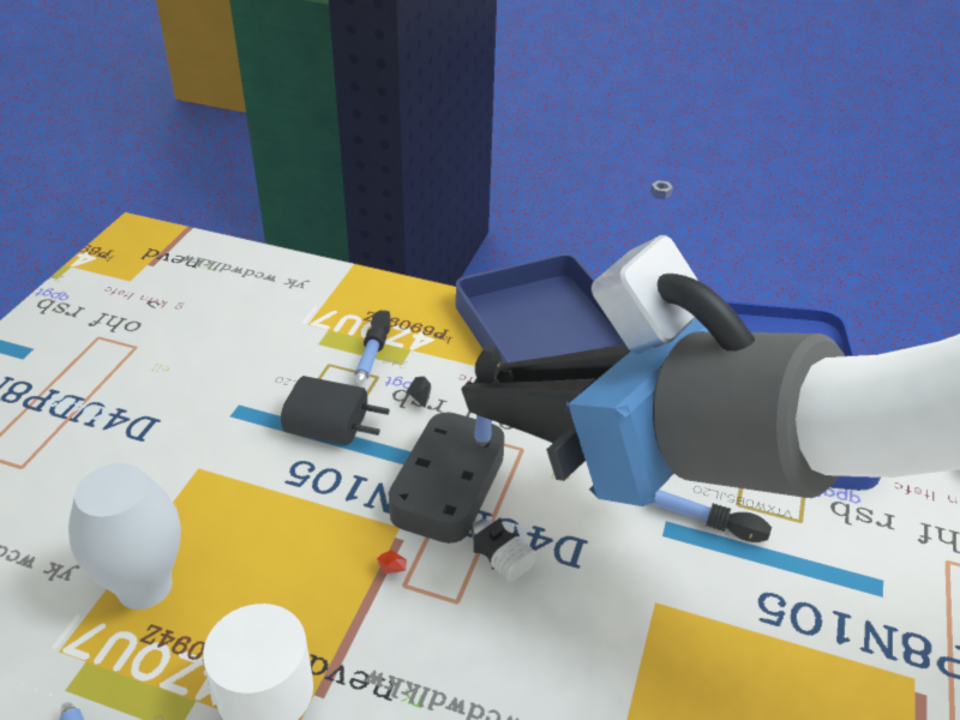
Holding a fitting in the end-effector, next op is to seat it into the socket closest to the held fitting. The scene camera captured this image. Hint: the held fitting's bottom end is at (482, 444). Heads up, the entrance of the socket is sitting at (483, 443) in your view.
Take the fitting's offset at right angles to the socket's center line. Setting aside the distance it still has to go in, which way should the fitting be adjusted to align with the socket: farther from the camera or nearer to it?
Farther
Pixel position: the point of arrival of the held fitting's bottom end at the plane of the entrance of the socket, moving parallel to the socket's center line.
(481, 447)
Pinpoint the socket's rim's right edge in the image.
(489, 443)
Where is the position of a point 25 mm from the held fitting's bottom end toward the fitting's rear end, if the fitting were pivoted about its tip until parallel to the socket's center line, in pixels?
(483, 414)
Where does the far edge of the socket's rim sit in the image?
(483, 438)
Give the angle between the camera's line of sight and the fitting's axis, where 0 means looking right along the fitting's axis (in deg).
46°
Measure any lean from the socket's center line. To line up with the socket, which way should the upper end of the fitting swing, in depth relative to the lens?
Toward the lens
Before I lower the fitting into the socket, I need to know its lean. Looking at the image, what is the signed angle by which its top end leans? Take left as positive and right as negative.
-2°
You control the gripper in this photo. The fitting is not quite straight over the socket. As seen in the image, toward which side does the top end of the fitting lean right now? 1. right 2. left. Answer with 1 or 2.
1
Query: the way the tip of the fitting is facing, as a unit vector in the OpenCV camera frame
[-0.05, 0.77, 0.63]
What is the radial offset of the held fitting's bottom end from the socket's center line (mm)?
4 mm
